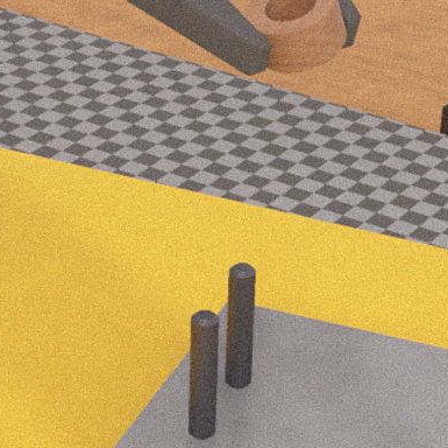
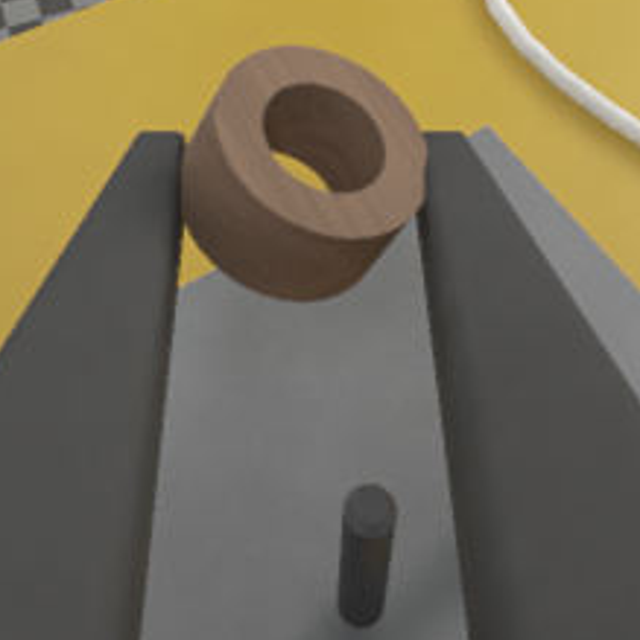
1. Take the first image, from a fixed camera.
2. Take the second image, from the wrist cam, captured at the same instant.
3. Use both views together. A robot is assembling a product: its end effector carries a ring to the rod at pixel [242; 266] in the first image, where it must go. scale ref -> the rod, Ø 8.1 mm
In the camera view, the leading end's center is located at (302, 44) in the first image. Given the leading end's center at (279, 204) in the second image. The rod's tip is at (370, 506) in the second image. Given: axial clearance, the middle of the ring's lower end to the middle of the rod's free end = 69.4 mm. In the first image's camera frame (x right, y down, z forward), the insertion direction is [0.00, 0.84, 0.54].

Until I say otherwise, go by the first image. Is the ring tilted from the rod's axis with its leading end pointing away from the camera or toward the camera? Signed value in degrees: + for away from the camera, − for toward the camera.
14
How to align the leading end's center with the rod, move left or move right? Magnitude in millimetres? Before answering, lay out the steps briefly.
Leading end at (302, 44), rod at (242, 266)
Gap along the axis ≈ 69.4 mm
Pushed straight on, it lands at (290, 262)
Its miss has a component of 47.7 px right
Scale that way ≈ 3.39 px/mm
Offset = 47.7 / 3.39 = 14.1 mm
Answer: Left, 14.1 mm
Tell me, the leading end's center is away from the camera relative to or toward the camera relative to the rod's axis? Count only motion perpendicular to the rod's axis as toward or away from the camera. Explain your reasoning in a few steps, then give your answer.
The first image: leading end at (302, 44), rod at (242, 266)
The second image: leading end at (279, 204), rod at (370, 506)
Let g be the gap along the axis, d the offset away from the first image's camera, and s the offset to the right in the first image
s ≈ 14.1 mm
In the first image it looks 61.8 mm out along the axis: 0.87 g + 0.5 d - 0.01 s = 61.8
In the second image it looks 30.4 mm out along the axis: 0.38 g - 0.79 d + 0.47 s = 30.4
Solving: g = 69.3 mm, d = 3.3 mm
Answer: Away
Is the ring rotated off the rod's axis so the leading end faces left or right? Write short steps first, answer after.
Leading end at (302, 44)
10 mm back along its center line: (293, 15)
If it were straight, that would be at (304, 10)
The difference has a component of 10.3 px left
At about 3.67 px/mm, that's 10.3 / 3.67 = 2.8 mm
Its rear end leans asin(2.8 / 10) = 16° that way, so its leading end points right
Answer: Right
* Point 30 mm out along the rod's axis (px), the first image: (246, 175)
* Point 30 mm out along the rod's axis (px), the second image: (380, 413)
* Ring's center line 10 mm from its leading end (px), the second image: (312, 155)
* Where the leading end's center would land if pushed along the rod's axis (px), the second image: (282, 466)
